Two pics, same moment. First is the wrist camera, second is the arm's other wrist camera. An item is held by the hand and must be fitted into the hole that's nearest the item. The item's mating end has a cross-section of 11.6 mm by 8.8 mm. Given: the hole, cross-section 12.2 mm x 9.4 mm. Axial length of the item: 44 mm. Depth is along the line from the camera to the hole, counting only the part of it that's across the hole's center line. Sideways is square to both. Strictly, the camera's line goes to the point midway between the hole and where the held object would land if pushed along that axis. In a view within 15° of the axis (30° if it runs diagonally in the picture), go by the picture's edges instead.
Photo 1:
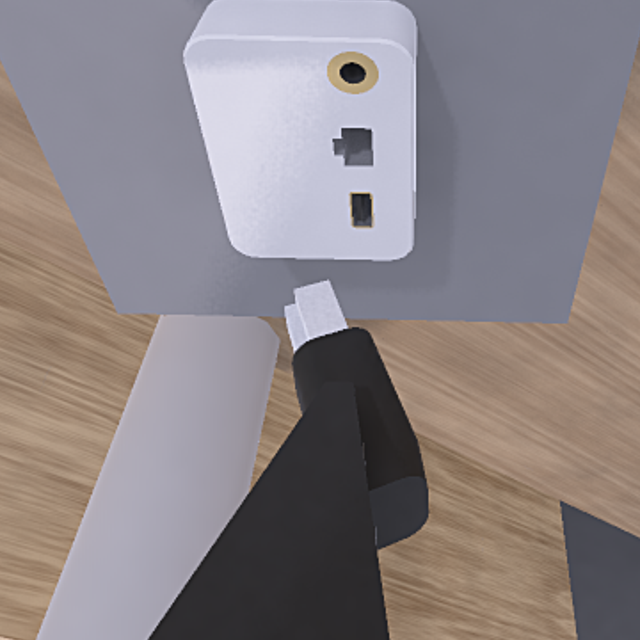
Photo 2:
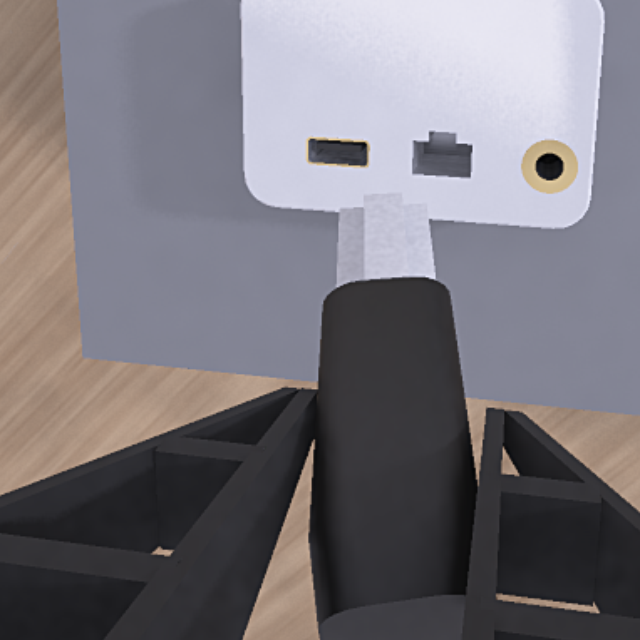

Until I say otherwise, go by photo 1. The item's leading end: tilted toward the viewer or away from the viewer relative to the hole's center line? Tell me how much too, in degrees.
away, 19°
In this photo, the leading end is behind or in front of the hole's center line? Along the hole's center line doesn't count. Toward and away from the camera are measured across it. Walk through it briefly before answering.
Photo 1: leading end at [314, 308], hole at [357, 147]
Photo 2: leading end at [383, 222], hole at [441, 159]
Let g be the gap along the axis, d the offset away from photo 1's camera, and s the offset to the right in photo 1
s ≈ -3.6 mm
In photo 1 it looks 31.3 mm out along the axis: 0.68 g + 0.74 d + 0.01 s = 31.3
In photo 2 it looks -3.8 mm across the axis (right is positive): -0.98 d + 0.19 s = -3.8
Solving: g = 42.6 mm, d = 3.2 mm
Answer: behind
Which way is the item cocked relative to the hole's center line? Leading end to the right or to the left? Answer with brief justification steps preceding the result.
Leading end at [314, 308]
30 mm back along its center line: [358, 432]
If it were straight, that would be at [285, 473]
The difference has a component of 65.0 px to the right
At about 6.52 px/mm, that's 65.0 / 6.52 = 10.0 mm
Its tail end leans asin(10.0 / 30) = 19° that way, so its leading end points to the left
Answer: left
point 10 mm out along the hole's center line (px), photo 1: [353, 177]
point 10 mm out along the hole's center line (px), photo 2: [435, 175]
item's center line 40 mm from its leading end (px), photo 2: [398, 568]
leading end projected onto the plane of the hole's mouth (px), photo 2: [430, 139]
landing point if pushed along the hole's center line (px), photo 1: [341, 154]
